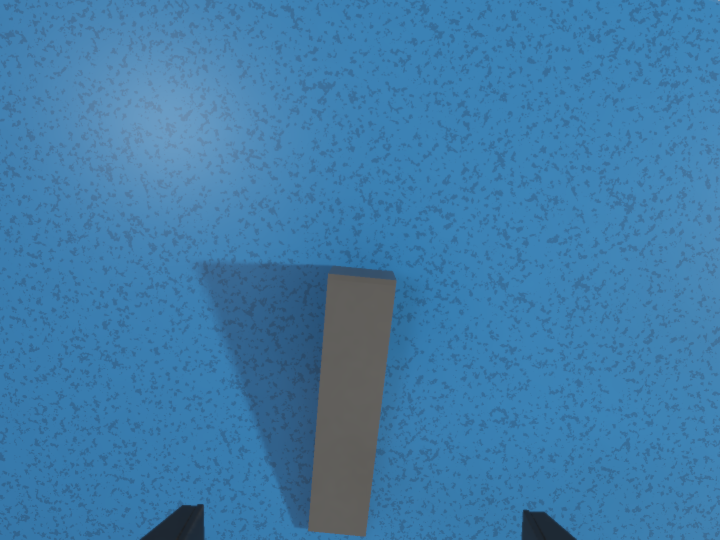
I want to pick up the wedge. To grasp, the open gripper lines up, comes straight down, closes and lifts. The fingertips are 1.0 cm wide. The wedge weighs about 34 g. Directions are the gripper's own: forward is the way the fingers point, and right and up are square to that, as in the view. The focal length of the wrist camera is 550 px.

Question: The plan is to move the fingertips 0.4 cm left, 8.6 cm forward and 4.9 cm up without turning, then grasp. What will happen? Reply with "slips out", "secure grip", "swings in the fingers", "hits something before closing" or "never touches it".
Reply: secure grip
